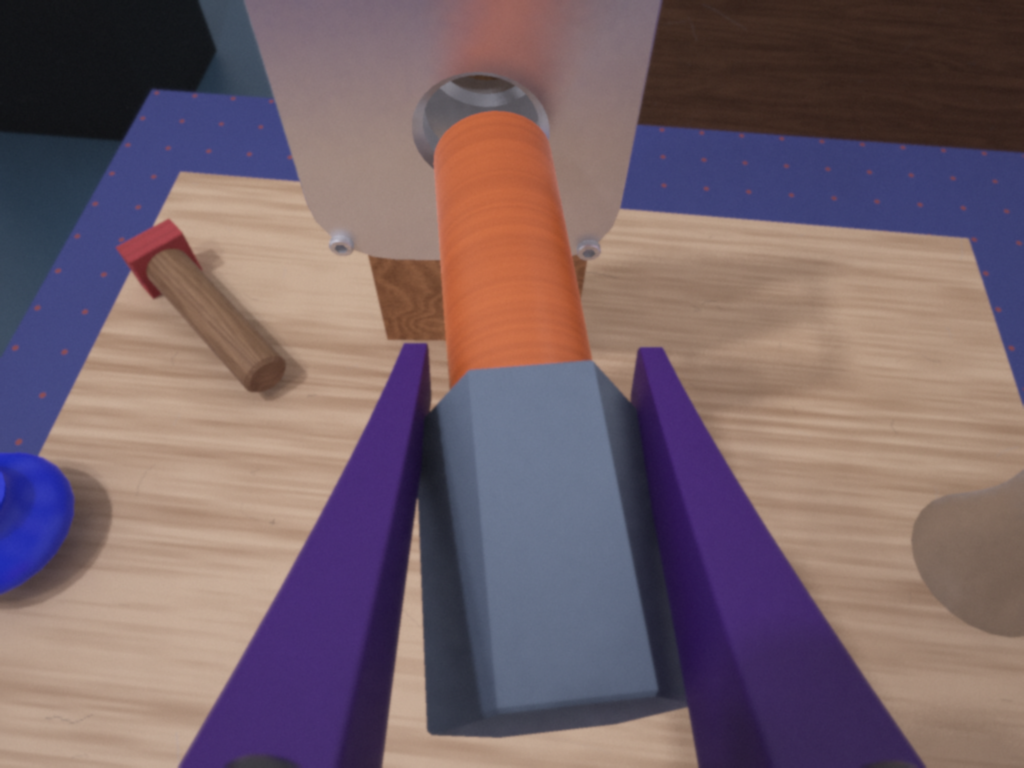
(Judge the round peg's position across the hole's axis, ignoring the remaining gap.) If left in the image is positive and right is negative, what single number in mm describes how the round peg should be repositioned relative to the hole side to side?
+2.3 mm

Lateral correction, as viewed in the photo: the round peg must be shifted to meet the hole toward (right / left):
Left

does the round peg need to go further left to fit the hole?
yes

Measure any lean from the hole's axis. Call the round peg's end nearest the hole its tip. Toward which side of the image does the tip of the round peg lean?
Left

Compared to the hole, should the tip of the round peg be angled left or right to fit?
Right.

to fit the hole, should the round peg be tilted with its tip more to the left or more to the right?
right
